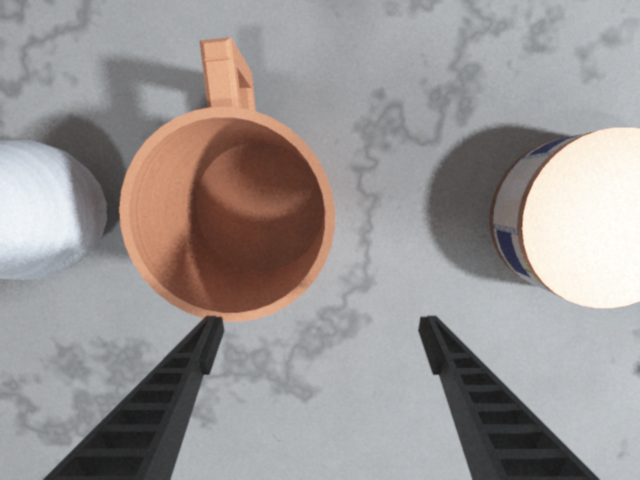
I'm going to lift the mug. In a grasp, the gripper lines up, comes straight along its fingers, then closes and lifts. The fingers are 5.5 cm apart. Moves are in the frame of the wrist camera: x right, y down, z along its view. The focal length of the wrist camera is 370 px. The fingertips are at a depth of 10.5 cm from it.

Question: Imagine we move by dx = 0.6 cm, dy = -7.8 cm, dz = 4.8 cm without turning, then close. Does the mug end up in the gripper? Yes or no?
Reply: No

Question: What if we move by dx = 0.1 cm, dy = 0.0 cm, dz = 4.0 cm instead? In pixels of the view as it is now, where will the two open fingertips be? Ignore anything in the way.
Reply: [254, 299] and [394, 299]

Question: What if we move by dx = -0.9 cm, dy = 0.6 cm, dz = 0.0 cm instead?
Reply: [190, 345] and [385, 345]

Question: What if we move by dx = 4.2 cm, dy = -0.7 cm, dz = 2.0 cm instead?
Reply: [365, 287] and [528, 287]
